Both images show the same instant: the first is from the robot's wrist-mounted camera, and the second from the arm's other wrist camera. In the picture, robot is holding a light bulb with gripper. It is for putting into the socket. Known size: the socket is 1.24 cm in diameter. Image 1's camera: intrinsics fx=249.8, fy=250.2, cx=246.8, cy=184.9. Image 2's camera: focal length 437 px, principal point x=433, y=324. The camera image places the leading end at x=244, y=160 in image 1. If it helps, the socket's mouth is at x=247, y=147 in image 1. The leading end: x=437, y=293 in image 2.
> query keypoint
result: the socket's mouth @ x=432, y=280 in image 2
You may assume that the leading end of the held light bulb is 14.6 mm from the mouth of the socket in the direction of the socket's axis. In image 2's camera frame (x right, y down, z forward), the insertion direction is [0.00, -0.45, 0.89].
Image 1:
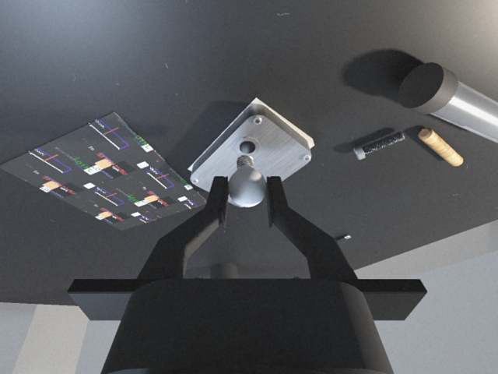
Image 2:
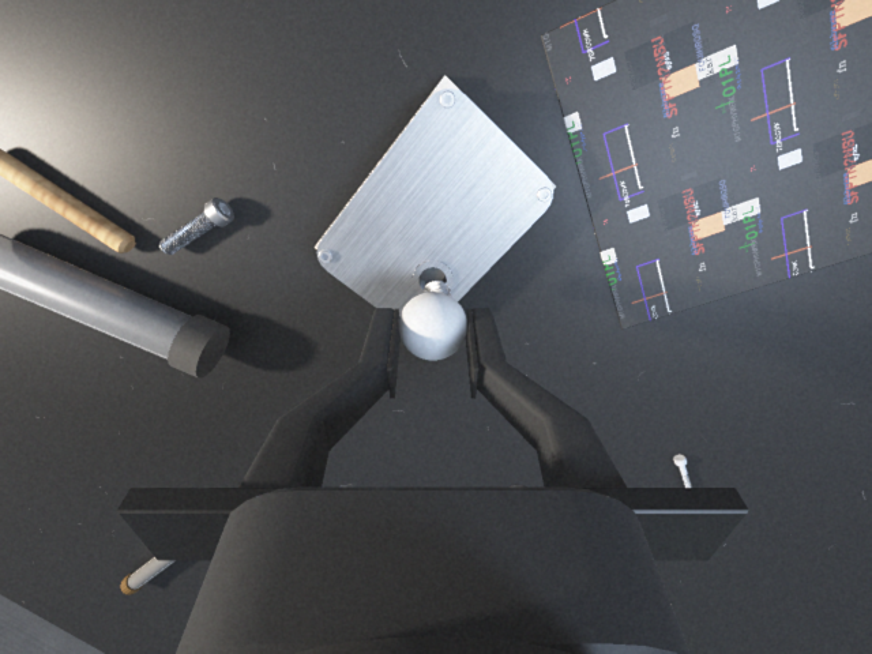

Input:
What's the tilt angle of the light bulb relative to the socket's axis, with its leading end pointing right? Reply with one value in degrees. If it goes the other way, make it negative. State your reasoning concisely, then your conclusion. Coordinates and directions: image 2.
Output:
Leading end at x=437, y=293
30 mm back along its center line: x=432, y=330
If it were straight, that would be at x=438, y=325
The difference has a component of 5.7 px left
At about 2.82 px/mm, that's 5.7 / 2.82 = 2.0 mm
Its rear end leans asin(2.0 / 30) = 4° that way, so its leading end points right
Final answer: 4
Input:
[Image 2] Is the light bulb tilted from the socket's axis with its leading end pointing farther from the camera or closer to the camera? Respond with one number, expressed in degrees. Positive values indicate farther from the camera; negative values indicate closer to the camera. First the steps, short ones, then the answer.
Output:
If it were straight, the light bulb would be seen about 23° from end-on
It's seen about 27° from end-on
Its rear end leans 27 - 23 = 4° farther from the camera, so its leading end points closer to the camera
Final answer: -4
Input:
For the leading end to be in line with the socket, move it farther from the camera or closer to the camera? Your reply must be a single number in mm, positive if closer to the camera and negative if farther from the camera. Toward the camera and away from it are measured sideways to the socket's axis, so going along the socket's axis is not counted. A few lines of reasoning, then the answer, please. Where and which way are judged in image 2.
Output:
Image 2: leading end at x=437, y=293, socket at x=432, y=280
Image 1: leading end at x=244, y=160, socket at x=247, y=147
Let g be the gap along the axis, d the offset away from image 2's camera, and s the offset to the right in image 2
s ≈ 1.9 mm
In image 2 it looks 5.2 mm out along the axis: 0.36 g + 0.93 d - 0.01 s = 5.2
In image 1 it looks 9.4 mm out along the axis: 0.64 g - 0.77 d + 0.01 s = 9.4
Solving: g = 14.6 mm, d = 0.0 mm
Final answer: 0.0
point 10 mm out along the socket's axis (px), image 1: x=247, y=156
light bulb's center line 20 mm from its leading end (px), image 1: x=246, y=180
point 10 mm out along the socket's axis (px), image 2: x=432, y=289
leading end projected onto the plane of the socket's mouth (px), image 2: x=437, y=280
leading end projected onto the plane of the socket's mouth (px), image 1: x=244, y=147
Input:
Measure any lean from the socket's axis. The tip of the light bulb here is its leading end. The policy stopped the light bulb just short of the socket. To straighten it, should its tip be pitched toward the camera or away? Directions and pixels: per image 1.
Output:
Its tip should be pitched toward the camera.
